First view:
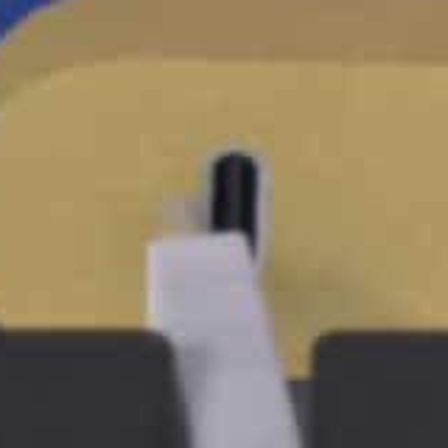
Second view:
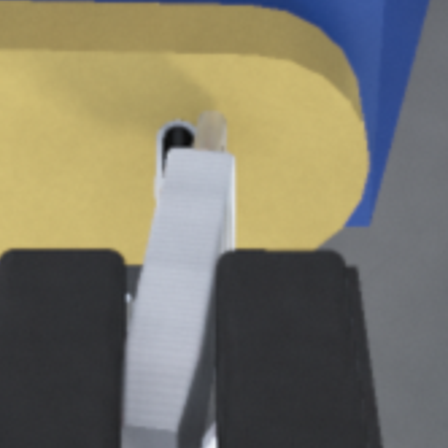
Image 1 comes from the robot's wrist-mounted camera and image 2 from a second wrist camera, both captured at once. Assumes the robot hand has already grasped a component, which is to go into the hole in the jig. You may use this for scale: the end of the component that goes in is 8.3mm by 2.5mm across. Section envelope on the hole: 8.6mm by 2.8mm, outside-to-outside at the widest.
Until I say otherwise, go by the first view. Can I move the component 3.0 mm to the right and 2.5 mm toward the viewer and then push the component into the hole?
No. Swing the component's back end 8° to the left and 5° away from the viewer, pivoting on its tip. Then make that move, and guide it straight in.
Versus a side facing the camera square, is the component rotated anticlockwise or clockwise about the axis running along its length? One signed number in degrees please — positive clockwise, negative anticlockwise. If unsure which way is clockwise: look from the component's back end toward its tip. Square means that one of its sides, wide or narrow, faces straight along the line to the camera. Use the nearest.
11
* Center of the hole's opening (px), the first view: (234, 214)
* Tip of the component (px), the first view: (182, 255)
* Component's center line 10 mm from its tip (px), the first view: (203, 348)
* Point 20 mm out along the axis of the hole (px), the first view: (232, 436)
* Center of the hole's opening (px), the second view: (177, 167)
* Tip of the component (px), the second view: (212, 146)
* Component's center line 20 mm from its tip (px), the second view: (180, 310)
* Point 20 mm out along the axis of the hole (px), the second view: (177, 315)
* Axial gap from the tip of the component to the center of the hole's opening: 0.6 mm
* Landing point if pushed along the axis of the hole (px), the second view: (212, 143)
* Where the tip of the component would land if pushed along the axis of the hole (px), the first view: (182, 249)
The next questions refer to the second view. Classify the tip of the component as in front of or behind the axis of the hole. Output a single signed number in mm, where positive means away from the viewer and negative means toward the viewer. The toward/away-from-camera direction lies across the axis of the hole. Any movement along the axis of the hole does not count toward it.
-2.4
